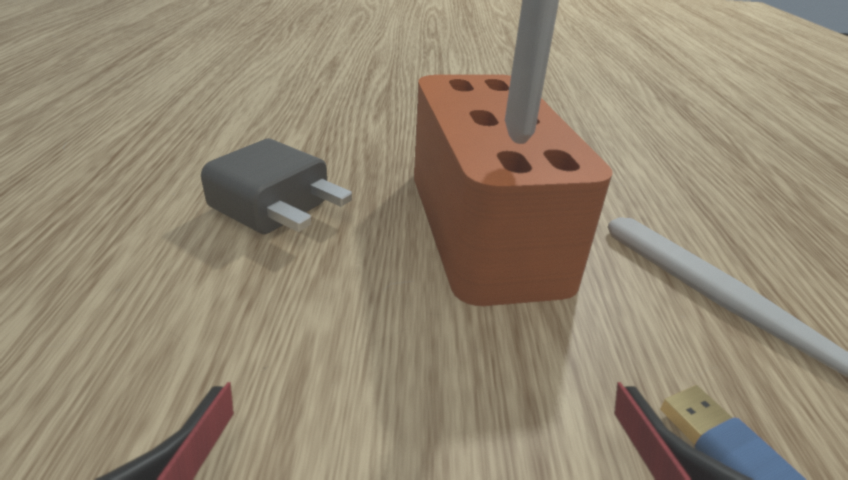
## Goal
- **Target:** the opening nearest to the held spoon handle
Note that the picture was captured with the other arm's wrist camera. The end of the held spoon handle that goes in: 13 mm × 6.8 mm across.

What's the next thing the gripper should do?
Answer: It's lined up and straight, so slide it straight in.
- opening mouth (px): (514, 161)
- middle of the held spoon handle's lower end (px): (517, 138)
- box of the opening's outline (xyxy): [496, 150, 532, 173]
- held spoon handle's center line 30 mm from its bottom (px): (535, 31)
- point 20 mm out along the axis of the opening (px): (524, 97)
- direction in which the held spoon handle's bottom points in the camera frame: [-0.05, 0.82, 0.57]
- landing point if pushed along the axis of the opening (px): (513, 161)
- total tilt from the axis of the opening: 0°
